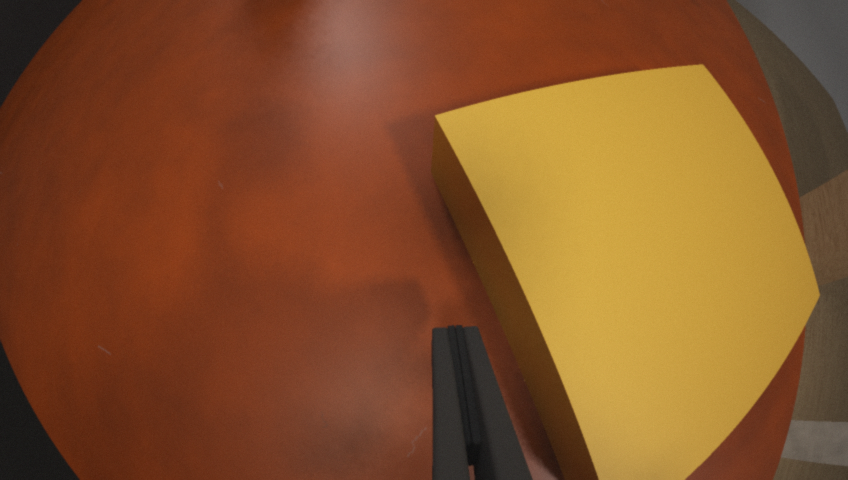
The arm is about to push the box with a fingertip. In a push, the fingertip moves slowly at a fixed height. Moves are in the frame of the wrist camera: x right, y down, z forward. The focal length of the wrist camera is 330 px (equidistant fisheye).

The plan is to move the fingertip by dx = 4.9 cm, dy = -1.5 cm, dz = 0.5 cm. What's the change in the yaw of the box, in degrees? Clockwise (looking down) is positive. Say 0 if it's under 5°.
0

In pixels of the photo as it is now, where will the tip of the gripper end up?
[600, 280]
